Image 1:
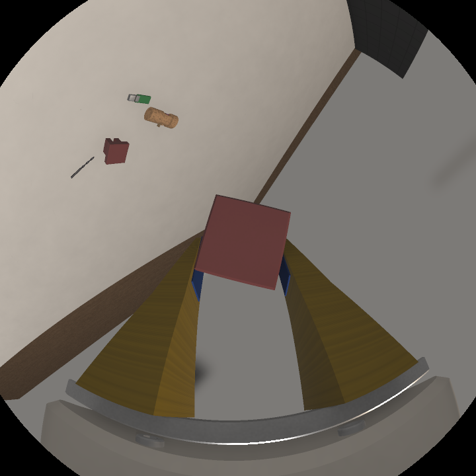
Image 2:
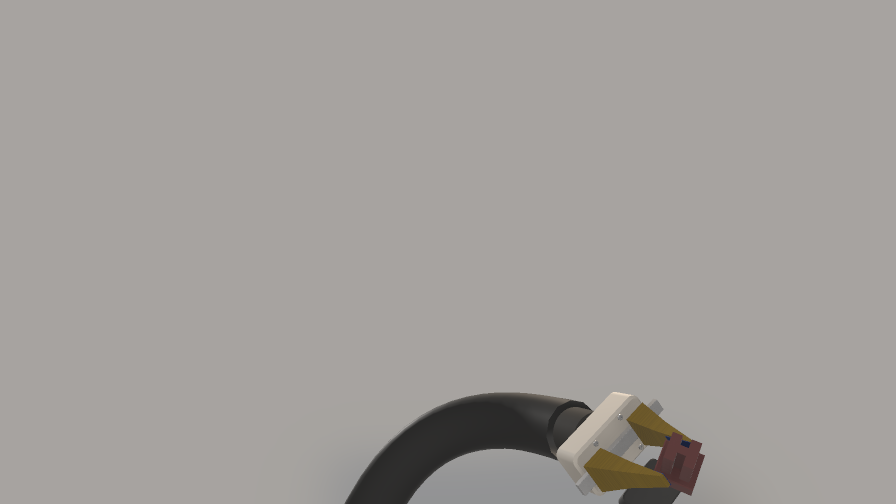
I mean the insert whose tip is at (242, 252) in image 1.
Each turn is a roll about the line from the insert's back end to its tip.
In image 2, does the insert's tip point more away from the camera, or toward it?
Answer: toward
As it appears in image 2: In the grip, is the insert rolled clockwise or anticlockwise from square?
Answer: anticlockwise
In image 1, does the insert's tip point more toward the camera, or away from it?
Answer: away
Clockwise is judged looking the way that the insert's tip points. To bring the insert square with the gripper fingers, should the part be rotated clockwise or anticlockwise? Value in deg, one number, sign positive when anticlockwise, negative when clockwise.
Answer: 18
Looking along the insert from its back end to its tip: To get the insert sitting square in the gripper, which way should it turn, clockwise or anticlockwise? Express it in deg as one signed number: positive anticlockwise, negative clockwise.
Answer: 18
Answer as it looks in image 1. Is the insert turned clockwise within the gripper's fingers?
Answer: yes
